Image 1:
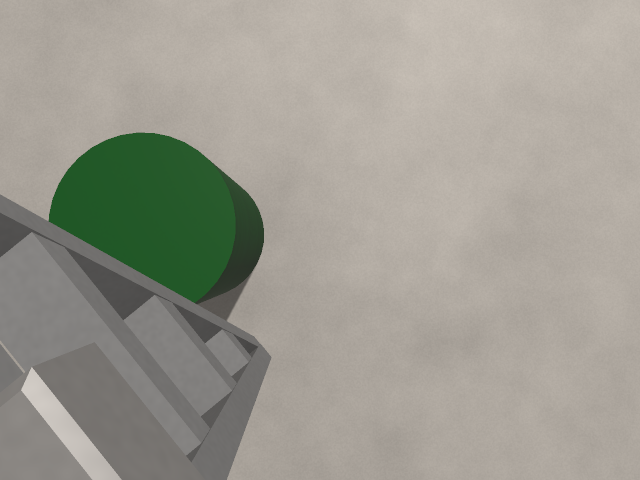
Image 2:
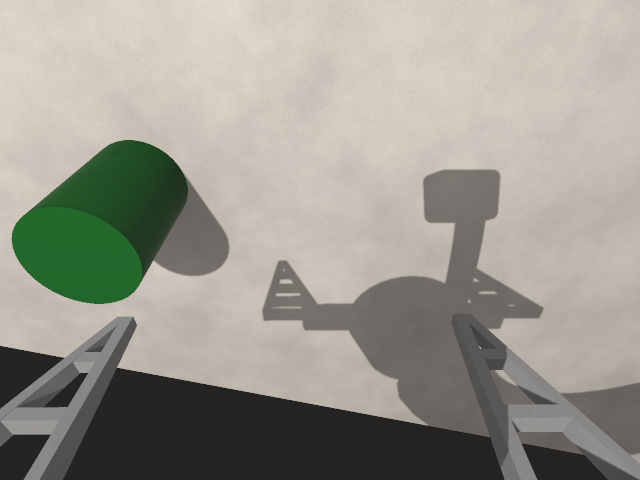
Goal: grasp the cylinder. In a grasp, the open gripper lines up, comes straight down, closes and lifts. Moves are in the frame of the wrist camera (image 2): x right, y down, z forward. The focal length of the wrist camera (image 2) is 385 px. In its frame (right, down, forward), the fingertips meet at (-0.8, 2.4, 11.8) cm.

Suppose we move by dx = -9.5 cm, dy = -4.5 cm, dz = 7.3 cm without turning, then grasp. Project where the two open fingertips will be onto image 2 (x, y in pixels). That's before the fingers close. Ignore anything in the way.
(14, 199) and (208, 196)

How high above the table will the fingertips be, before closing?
3.2 cm

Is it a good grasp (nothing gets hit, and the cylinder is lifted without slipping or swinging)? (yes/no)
yes

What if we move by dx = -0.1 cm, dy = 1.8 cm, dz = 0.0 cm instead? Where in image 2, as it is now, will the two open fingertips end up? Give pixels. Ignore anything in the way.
(133, 379) and (449, 377)

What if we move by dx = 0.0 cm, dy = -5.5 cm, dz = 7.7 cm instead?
(208, 180) and (399, 178)

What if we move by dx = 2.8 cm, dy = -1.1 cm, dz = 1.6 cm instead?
(237, 280) and (517, 277)
